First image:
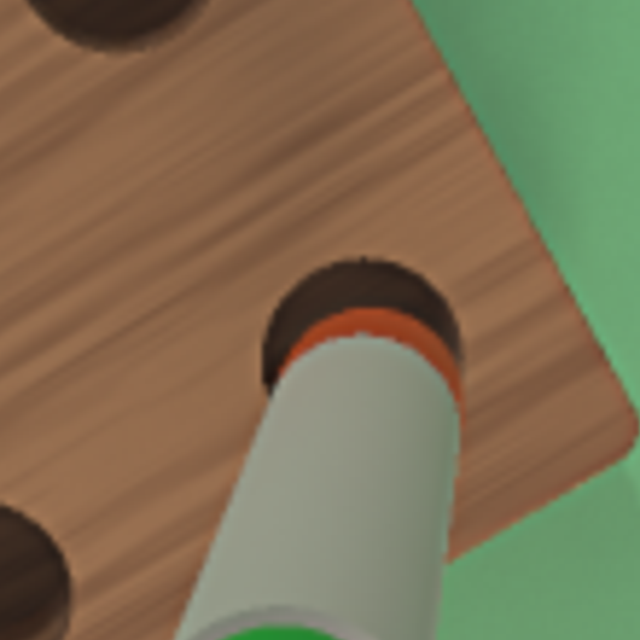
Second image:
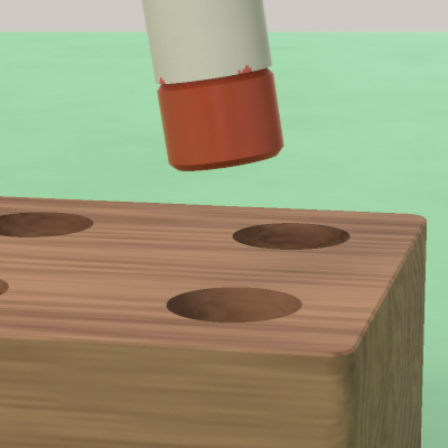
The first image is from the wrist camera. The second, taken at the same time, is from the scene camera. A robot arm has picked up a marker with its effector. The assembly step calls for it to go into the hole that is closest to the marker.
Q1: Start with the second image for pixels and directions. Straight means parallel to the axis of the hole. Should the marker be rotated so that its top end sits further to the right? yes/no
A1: yes

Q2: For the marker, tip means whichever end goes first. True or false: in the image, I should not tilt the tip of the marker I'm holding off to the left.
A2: False

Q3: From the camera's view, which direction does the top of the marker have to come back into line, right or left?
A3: Right

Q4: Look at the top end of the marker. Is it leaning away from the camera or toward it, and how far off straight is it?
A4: Away from the camera, 4.3 degrees

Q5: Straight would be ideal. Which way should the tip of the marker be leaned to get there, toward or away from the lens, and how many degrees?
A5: Away from the lens, 4.3°

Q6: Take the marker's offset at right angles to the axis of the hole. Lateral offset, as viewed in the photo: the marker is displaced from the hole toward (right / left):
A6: Left

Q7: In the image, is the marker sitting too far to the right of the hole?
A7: No

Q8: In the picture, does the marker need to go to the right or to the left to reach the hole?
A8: It needs to go to the right.

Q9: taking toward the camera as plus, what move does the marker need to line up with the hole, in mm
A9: +1 mm
